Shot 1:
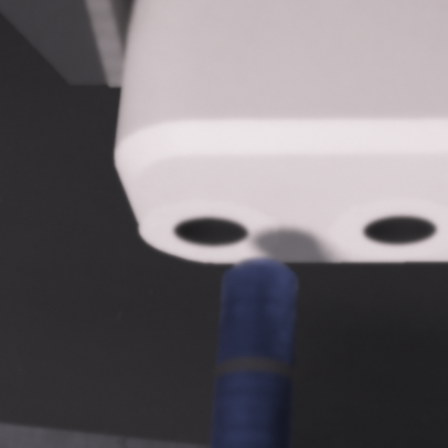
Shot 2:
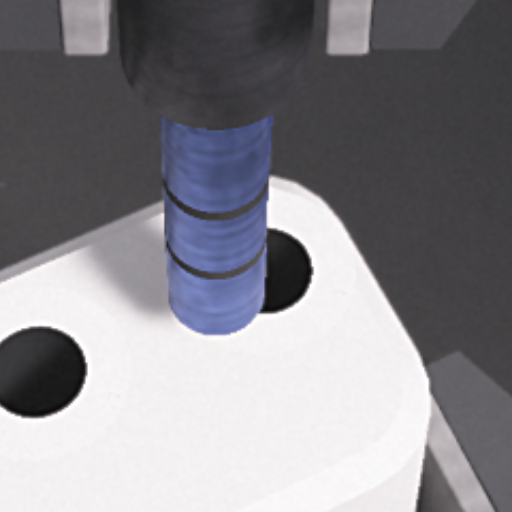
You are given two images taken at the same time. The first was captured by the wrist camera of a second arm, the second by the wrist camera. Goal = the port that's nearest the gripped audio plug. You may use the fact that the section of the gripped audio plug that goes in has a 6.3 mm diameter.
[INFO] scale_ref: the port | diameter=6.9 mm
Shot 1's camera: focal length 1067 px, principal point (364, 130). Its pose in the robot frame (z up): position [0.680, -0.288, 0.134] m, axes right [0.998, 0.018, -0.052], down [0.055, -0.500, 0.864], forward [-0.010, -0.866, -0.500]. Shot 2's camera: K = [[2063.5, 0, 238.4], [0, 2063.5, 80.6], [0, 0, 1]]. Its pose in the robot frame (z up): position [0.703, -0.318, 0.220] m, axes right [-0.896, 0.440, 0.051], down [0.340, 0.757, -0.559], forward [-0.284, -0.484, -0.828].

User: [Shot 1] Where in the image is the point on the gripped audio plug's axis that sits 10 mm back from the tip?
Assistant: (254, 382)

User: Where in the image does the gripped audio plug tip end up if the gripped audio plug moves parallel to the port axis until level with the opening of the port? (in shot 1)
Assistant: (262, 219)

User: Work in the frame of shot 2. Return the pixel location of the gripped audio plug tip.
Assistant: (216, 299)

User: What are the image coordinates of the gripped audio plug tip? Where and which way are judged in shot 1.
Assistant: (261, 267)

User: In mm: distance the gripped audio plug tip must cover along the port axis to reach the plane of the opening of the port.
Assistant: 4.6 mm

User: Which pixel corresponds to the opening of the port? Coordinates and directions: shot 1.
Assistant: (211, 231)

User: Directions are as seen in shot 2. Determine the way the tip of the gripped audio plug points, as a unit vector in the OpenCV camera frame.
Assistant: [-0.01, 0.54, 0.84]

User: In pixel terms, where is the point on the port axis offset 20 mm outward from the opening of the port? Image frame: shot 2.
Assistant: (262, 119)

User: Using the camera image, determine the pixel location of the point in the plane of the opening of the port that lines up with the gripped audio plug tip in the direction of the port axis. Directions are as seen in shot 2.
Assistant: (217, 329)

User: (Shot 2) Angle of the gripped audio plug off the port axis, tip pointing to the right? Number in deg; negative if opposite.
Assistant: -1

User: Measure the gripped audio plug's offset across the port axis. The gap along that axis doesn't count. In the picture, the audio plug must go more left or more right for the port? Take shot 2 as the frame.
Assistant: More right

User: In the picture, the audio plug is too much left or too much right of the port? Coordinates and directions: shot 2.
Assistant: Too much left

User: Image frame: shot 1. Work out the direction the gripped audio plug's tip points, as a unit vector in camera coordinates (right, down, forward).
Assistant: [0.00, -0.86, 0.50]

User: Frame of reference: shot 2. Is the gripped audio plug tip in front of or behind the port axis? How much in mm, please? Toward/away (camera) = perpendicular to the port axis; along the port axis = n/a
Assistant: 4.4 mm in front

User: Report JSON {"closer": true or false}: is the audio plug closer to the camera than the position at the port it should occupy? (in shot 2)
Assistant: {"closer": true}

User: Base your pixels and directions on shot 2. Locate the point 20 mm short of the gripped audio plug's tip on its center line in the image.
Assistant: (215, 143)

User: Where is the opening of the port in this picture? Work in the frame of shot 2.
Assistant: (263, 270)
